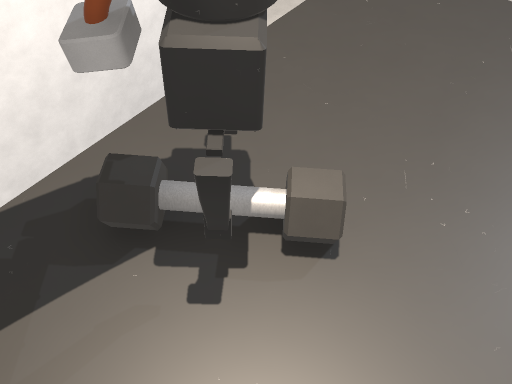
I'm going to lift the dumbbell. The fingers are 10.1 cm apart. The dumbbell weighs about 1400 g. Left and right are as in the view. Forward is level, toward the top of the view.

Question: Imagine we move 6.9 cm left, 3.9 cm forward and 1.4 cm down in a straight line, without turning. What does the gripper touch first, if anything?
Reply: The dumbbell
